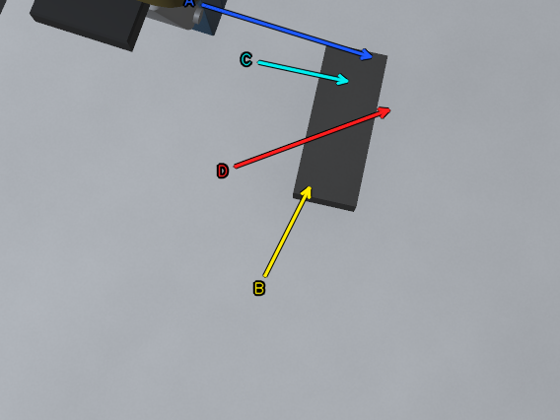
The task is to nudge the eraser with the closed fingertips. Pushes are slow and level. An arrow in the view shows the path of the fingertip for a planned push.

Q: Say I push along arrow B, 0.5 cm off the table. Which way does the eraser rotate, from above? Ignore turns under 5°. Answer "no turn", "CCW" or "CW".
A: no turn

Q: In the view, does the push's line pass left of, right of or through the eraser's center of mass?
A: Through it

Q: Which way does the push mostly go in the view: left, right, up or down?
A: up
